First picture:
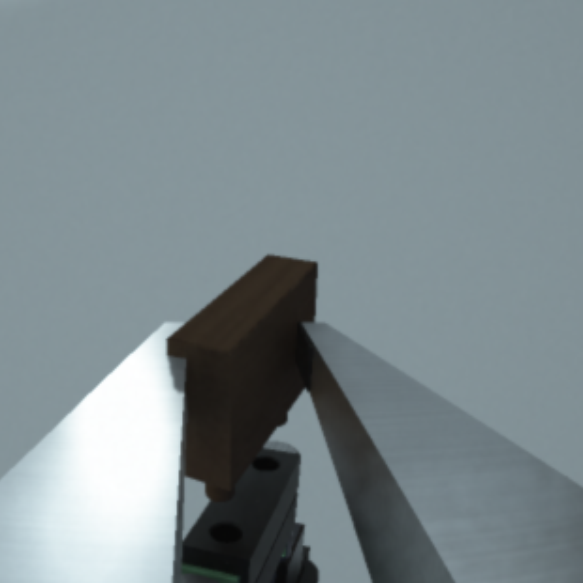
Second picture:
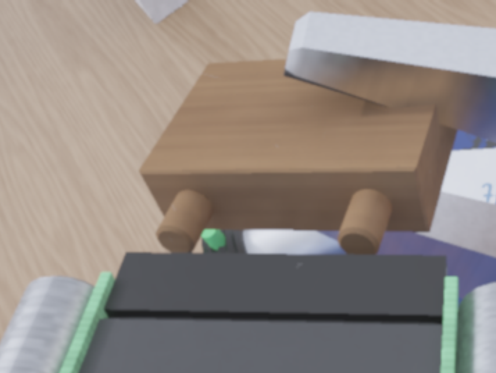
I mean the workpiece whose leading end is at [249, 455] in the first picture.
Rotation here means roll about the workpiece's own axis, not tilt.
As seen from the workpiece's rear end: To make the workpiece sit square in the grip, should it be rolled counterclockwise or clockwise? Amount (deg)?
Counterclockwise, 28 degrees
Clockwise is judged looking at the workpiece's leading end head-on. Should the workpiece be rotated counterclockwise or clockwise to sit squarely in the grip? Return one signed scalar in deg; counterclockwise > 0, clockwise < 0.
-28
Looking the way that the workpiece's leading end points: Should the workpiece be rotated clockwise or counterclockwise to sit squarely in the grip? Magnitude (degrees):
Counterclockwise, 28 degrees
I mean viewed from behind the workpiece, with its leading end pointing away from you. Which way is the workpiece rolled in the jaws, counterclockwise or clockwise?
Clockwise
